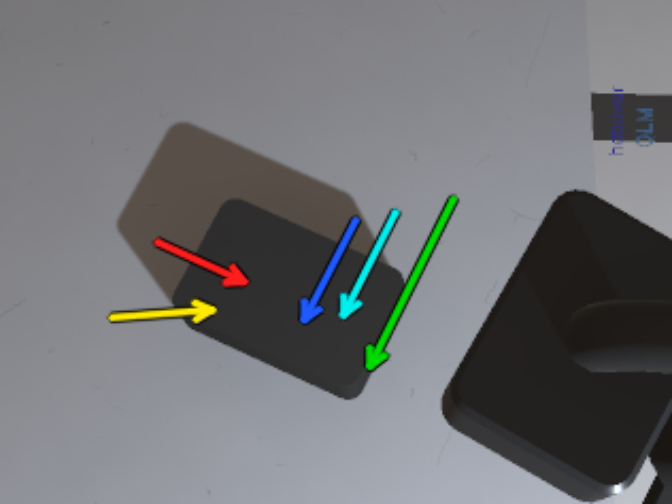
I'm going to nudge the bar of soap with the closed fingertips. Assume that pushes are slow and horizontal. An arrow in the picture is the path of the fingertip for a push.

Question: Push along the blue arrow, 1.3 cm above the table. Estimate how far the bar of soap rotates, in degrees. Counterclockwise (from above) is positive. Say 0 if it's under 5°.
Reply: -31
